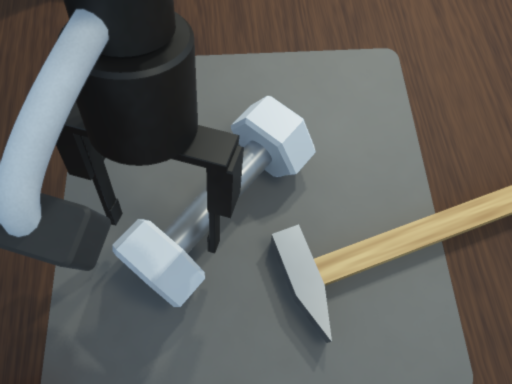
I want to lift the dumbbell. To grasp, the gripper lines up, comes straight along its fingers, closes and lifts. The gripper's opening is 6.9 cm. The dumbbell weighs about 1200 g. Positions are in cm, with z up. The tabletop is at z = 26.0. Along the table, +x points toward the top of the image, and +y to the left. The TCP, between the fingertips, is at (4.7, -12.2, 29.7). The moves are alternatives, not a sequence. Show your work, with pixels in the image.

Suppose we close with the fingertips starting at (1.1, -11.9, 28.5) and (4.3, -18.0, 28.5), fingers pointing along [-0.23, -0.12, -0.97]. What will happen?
Open fingertips: (158, 285) and (245, 242)
Their height above the table: 2.5 cm
Way in: a finger hits the dumbbell at (138, 257).
Answer: A finger hits the dumbbell on the way in.

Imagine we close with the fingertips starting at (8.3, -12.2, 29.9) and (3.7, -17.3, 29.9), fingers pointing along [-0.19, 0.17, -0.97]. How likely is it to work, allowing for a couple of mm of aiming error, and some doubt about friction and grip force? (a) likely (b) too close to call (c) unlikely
Open fingertips: (167, 185) and (234, 245)
Their height above the table: 3.9 cm
Way in: clear.
The fingers overlap it by 0.4 cm from their tips.
They meet a corner or a slope.
That's too steep for friction to hold.
Answer: c
